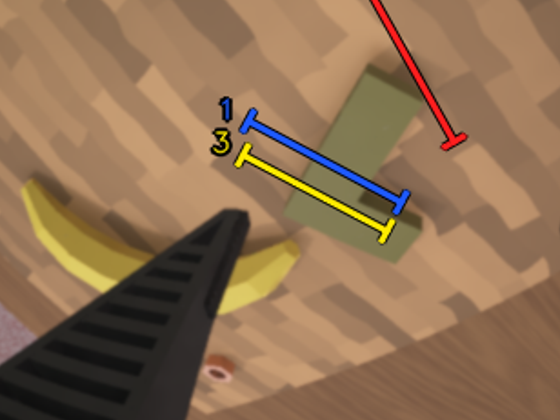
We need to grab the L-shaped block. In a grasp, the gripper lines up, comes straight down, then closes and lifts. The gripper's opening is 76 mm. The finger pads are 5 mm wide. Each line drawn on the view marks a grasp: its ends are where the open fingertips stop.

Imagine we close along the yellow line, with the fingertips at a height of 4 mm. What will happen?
A finger hits the L-shaped block on the way in.
